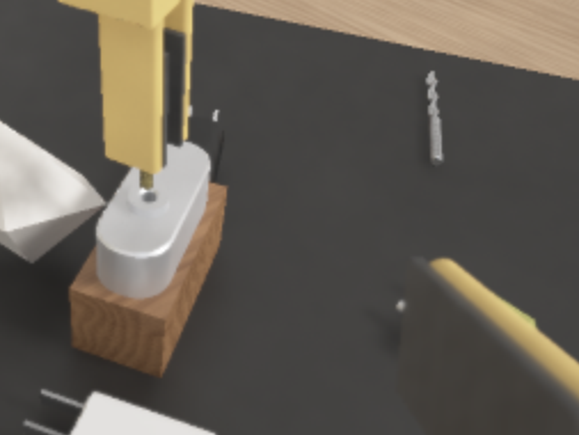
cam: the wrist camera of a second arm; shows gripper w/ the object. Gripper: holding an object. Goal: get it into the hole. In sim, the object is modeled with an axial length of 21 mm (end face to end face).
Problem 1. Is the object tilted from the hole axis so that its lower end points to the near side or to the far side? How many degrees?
Unclear from this view: probably between 29.0 degrees to the near side and 15.0 degrees to the far side. I'd look again from closer, or from another side.
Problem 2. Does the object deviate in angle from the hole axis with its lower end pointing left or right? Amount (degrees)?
Hard to tell from this view: probably between 15.0 degrees left and 15.0 degrees right. I'd look again from closer, or from another side.
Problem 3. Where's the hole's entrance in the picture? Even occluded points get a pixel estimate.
(148, 195)
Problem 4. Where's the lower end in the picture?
(146, 185)
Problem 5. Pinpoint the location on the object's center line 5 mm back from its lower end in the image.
(146, 174)
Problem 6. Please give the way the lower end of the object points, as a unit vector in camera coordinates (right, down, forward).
[0.02, 0.74, 0.67]
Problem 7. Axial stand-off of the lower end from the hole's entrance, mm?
6.0 mm
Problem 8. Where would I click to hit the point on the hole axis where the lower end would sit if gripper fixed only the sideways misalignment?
(149, 182)
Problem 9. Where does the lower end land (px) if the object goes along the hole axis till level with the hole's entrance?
(145, 198)
